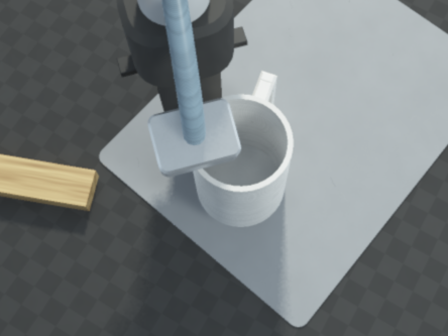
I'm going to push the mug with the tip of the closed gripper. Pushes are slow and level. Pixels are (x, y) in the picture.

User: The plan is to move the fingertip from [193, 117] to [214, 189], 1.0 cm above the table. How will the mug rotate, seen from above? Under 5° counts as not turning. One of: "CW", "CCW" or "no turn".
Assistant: CCW

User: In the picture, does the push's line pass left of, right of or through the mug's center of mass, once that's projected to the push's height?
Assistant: Left of it

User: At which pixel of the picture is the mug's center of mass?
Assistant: [243, 159]
